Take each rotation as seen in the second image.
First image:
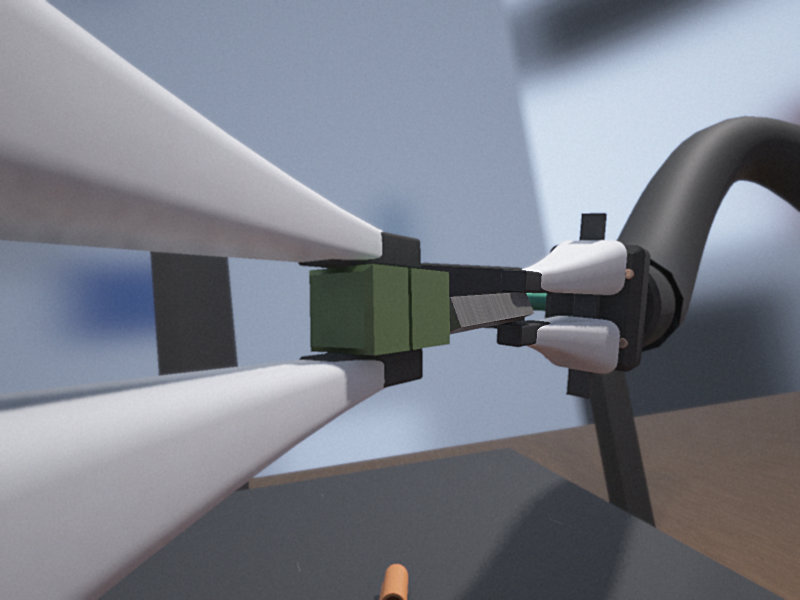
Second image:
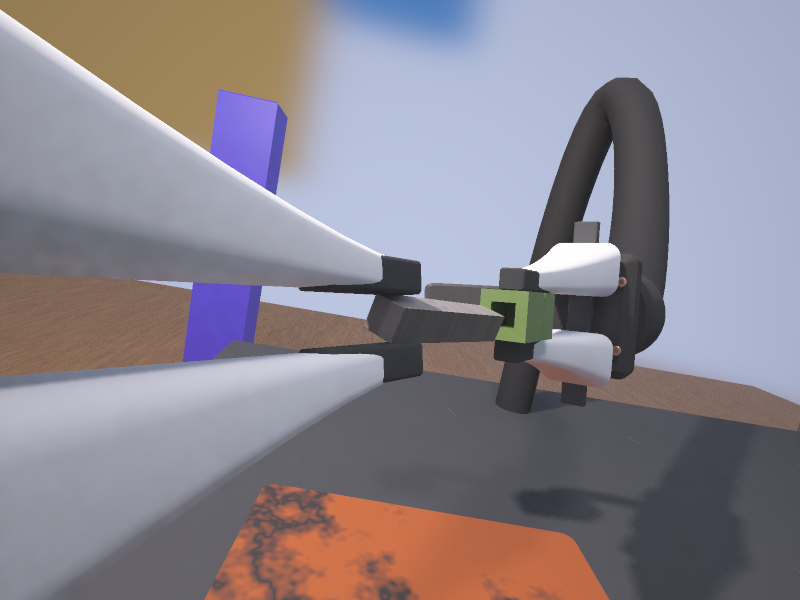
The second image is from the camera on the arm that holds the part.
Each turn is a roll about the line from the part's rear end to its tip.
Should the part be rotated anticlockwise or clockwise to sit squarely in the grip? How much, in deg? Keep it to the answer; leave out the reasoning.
26 deg anticlockwise
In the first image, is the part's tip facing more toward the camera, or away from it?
toward
